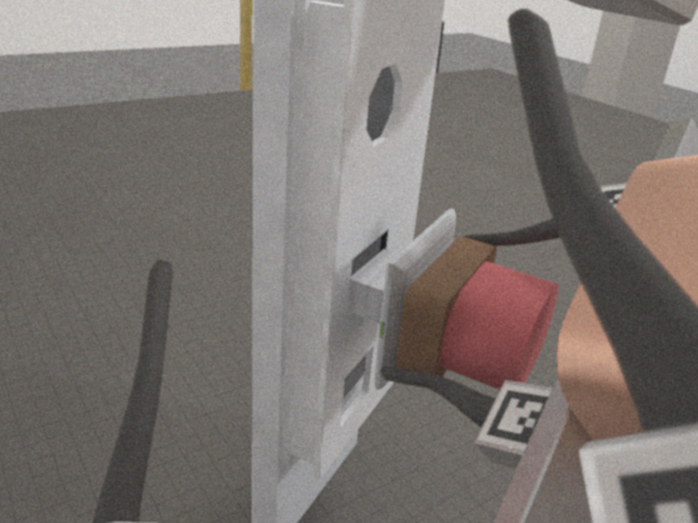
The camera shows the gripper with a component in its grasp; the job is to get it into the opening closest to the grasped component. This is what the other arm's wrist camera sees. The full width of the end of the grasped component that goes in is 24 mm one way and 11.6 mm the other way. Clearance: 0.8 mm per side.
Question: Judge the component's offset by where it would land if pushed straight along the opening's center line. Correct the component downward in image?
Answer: No
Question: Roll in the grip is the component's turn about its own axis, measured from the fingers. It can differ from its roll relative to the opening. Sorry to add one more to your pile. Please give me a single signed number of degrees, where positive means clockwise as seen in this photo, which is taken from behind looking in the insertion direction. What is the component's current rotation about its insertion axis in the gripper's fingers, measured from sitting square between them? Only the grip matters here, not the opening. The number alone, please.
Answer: 27
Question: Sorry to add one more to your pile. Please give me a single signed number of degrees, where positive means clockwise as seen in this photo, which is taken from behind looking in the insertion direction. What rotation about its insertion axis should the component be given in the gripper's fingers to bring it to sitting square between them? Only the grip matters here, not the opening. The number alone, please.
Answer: -27
